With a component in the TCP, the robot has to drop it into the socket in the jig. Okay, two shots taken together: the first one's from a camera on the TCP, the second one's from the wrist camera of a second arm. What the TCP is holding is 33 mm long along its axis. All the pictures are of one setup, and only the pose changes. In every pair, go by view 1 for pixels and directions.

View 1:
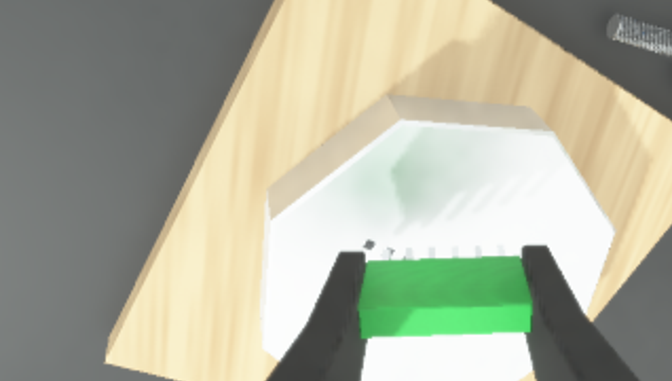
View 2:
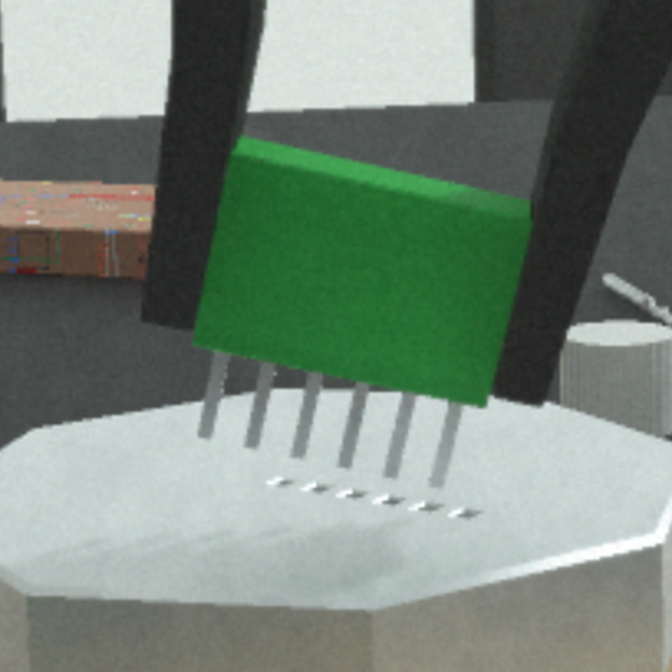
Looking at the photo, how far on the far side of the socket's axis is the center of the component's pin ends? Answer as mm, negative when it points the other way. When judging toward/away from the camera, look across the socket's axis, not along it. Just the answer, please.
-5
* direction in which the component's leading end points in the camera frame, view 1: [-0.02, -0.42, 0.91]
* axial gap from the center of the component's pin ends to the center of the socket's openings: 6 mm

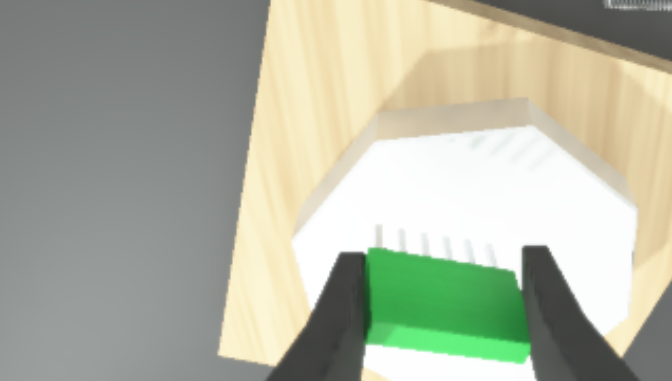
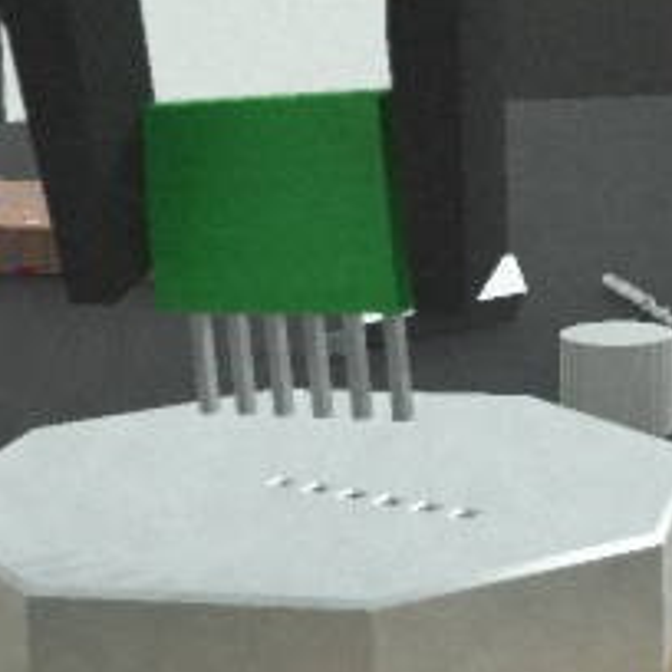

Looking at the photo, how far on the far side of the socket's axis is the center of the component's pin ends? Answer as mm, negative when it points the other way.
-18
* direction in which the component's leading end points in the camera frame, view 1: [-0.12, -0.64, 0.76]
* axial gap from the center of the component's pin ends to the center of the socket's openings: 14 mm

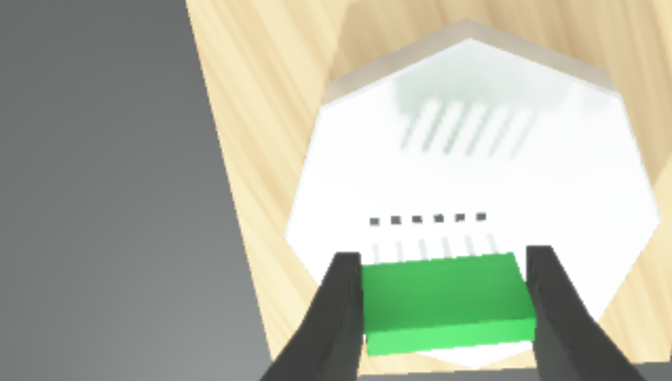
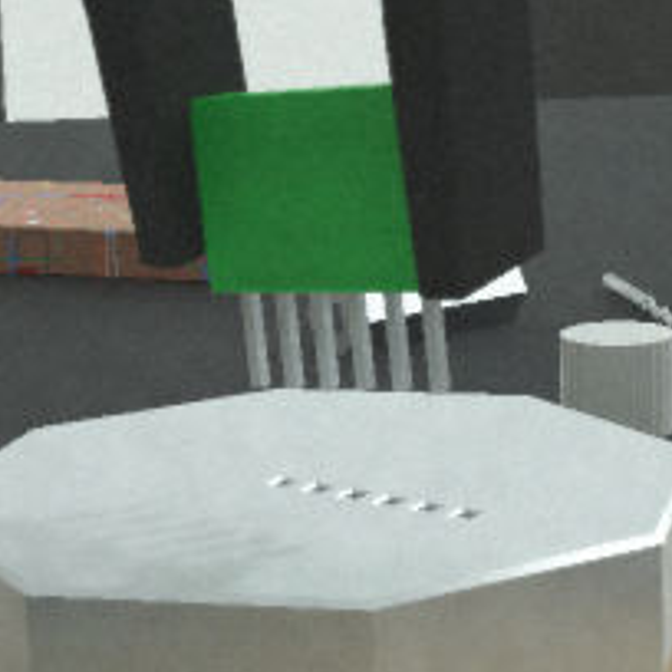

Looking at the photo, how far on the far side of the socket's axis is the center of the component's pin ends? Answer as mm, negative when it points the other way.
-2
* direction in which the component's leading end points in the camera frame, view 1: [-0.13, -0.56, 0.82]
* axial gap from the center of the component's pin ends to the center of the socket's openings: 13 mm
